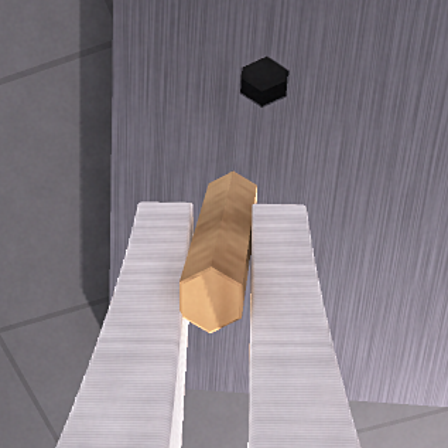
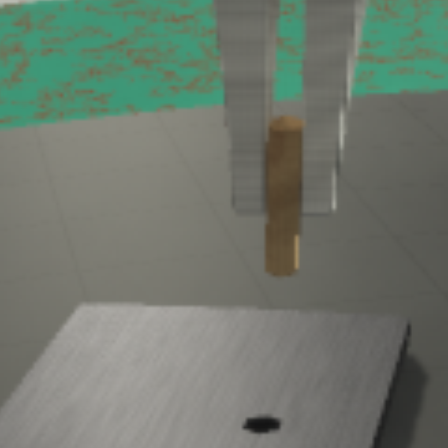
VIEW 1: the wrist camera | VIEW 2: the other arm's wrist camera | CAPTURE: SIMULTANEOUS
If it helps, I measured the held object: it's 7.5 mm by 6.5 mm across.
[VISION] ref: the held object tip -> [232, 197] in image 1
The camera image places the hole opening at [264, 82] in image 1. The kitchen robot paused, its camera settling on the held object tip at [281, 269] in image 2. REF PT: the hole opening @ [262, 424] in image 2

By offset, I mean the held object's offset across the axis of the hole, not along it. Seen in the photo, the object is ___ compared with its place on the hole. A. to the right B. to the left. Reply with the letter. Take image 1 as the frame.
B
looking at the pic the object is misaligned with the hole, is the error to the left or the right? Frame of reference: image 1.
to the left
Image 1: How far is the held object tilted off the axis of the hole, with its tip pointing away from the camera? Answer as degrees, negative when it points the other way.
10
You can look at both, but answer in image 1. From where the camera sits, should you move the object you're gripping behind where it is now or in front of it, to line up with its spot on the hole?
In front
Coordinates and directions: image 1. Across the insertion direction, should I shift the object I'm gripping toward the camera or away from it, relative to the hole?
I should shift it toward the camera.
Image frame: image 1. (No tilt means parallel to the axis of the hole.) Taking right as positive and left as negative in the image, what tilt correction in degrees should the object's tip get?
-3°
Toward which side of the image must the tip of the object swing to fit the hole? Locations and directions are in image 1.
Left
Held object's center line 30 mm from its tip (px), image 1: [213, 284]
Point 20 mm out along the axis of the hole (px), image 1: [265, 132]
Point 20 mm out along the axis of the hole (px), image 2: [260, 341]
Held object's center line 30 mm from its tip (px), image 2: [285, 141]
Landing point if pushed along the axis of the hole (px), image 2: [283, 420]
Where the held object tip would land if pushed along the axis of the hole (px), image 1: [237, 95]
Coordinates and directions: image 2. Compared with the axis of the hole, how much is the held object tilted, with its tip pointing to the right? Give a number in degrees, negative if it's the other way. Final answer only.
-1
